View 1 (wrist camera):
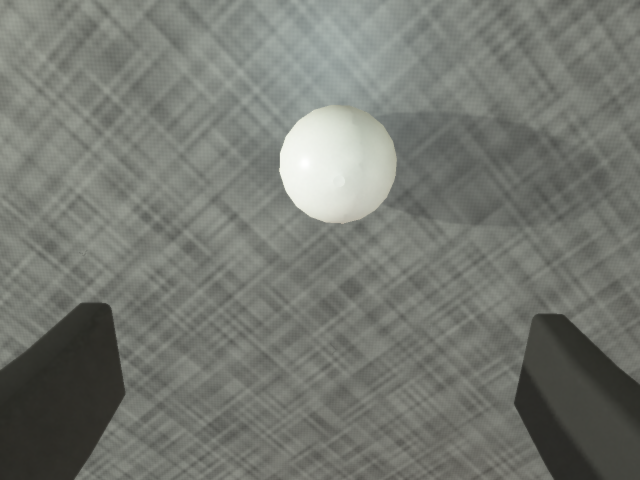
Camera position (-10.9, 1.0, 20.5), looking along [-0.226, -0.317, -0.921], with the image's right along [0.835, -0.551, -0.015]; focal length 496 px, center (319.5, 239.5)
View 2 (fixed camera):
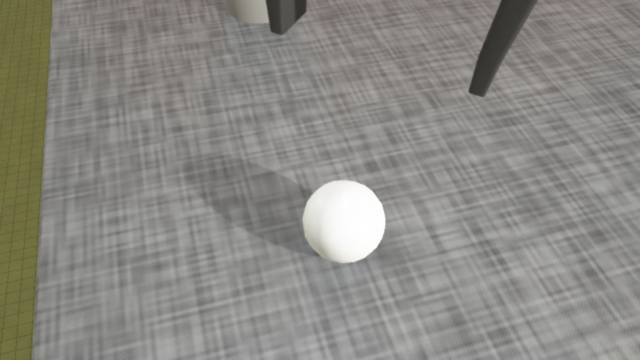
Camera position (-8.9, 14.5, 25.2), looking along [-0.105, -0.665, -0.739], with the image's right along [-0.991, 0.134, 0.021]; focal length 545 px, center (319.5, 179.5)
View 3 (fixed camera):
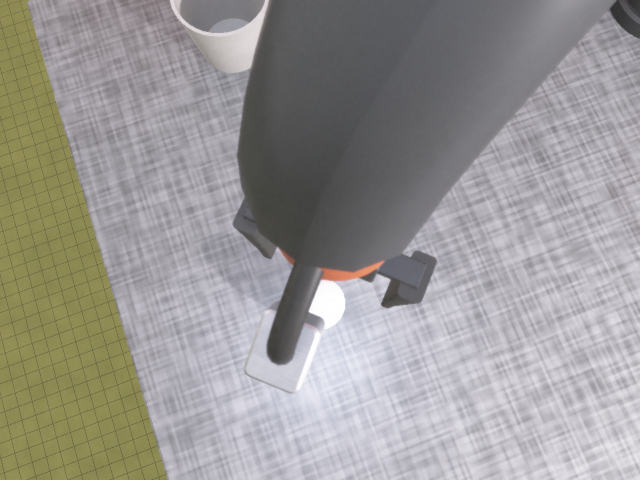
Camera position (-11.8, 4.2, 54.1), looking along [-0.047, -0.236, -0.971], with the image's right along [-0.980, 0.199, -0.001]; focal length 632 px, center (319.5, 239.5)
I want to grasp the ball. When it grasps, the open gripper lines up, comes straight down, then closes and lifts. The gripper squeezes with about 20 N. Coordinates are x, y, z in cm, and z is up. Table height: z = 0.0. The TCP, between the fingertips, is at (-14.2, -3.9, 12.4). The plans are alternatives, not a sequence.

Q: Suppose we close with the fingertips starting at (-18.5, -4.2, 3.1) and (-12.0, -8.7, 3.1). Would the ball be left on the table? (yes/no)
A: yes

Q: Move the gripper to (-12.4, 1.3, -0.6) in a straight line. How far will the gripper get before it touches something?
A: About 13.5 cm

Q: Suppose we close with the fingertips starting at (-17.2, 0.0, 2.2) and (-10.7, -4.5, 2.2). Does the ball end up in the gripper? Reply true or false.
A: true

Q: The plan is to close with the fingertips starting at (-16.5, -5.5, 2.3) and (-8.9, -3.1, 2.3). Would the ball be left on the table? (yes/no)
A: no

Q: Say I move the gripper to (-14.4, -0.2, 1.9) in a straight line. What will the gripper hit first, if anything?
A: The ball

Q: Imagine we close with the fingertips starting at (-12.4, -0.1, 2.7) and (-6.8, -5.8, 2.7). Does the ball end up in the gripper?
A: No

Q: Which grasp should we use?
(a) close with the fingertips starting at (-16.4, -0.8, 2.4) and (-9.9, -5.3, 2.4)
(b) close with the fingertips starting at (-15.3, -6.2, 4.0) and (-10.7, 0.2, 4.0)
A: (a)

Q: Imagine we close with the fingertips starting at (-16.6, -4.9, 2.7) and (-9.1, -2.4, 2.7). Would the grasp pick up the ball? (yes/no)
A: yes
